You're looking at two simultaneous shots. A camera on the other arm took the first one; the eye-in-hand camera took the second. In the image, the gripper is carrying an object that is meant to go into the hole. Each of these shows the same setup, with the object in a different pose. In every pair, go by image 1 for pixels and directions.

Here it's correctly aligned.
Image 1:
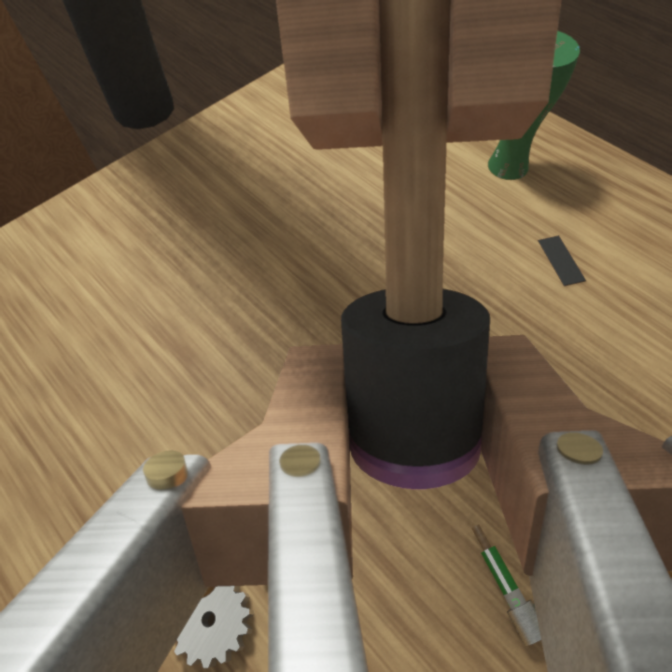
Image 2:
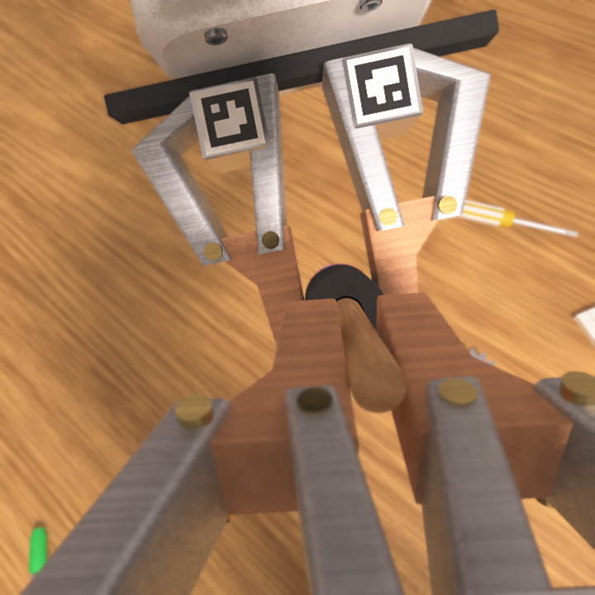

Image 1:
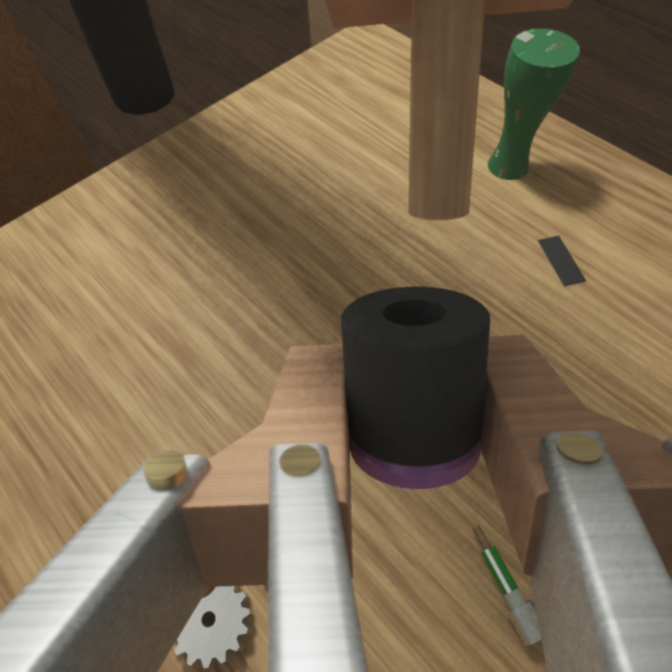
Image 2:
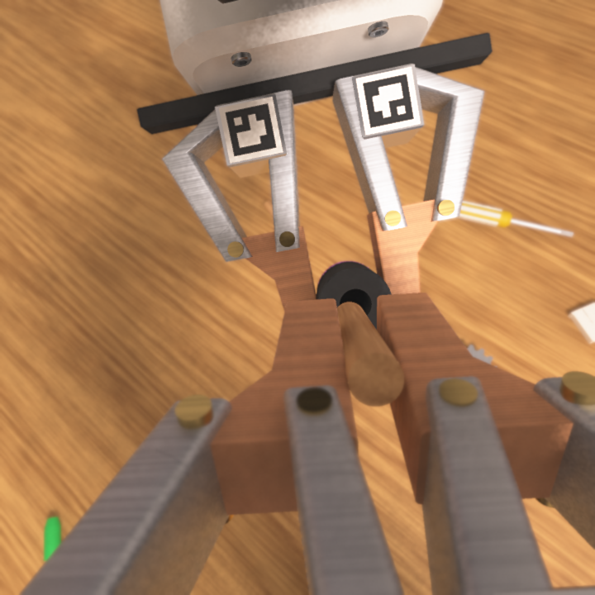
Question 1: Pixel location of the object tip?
(438, 211)
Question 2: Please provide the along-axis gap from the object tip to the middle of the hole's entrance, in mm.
13.6

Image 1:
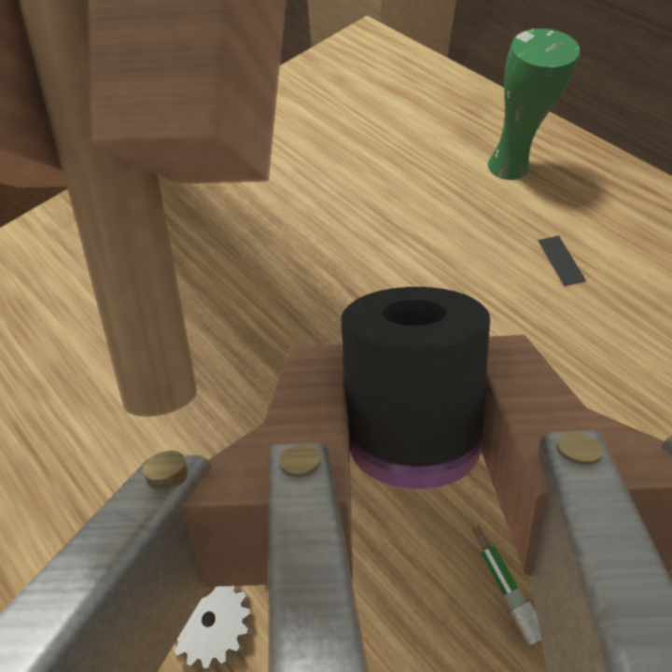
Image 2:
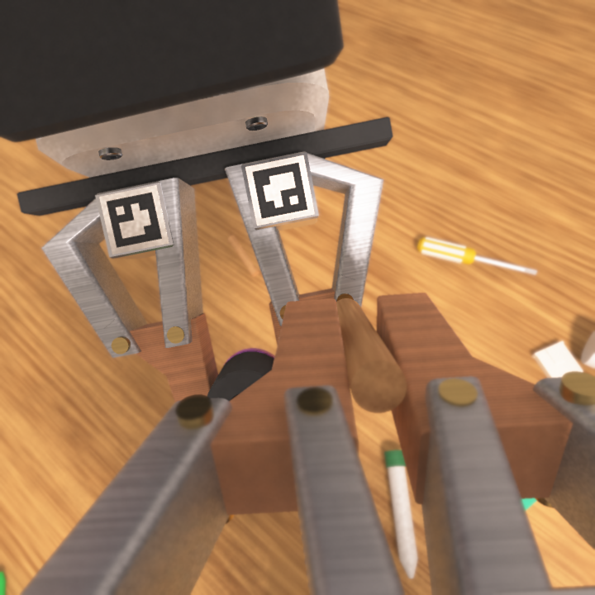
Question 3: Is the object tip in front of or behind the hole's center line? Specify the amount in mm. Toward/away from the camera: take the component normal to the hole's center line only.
15.7 mm in front
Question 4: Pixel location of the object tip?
(160, 396)
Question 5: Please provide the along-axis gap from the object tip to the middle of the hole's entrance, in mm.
0.5

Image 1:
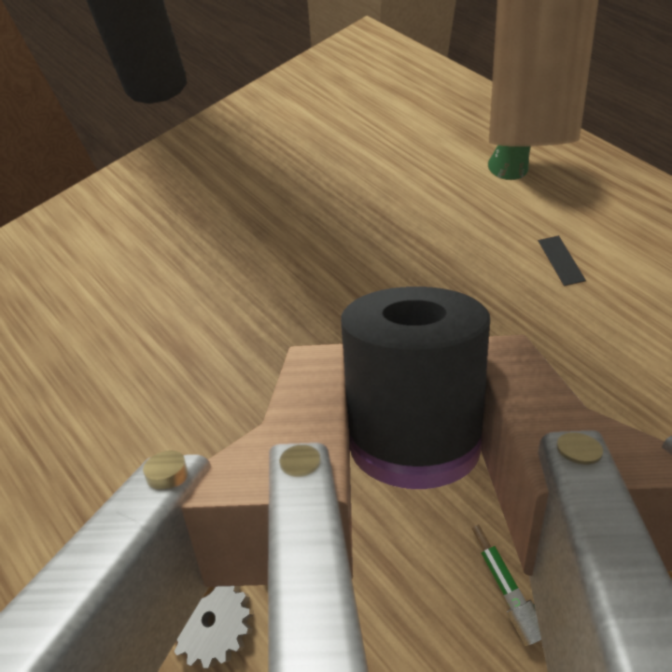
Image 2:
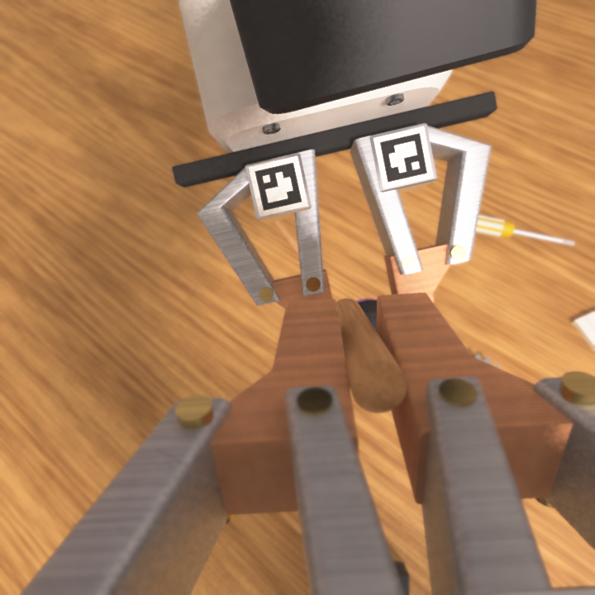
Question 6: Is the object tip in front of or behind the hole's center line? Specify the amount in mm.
14.1 mm in front
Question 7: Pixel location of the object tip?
(532, 140)
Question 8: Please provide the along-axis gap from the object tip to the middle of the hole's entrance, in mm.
23.3
